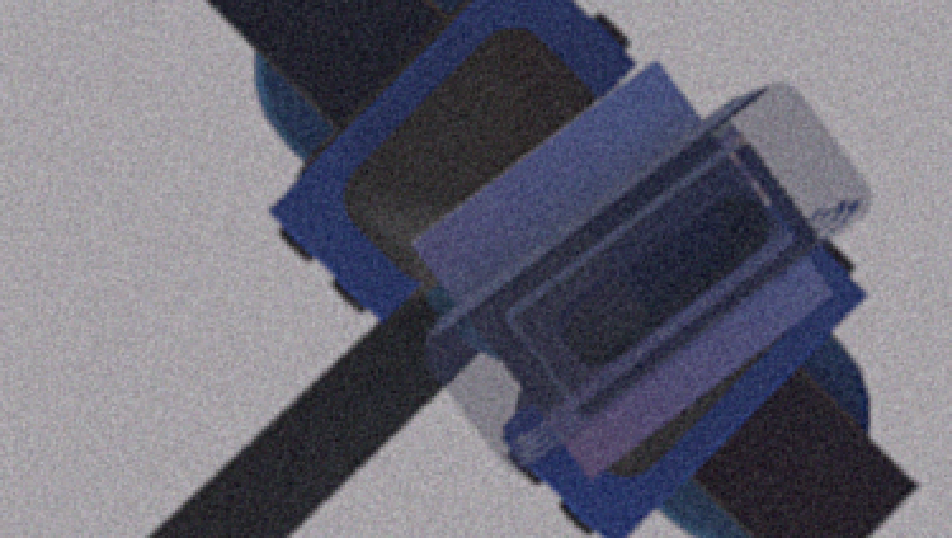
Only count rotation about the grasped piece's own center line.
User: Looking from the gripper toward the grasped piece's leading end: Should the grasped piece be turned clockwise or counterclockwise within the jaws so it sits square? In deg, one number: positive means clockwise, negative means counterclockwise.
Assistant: 8
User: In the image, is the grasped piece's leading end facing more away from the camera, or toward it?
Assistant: toward
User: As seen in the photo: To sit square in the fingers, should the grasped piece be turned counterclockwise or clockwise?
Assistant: counterclockwise
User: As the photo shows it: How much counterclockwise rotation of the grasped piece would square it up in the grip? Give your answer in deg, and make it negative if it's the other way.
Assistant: 8
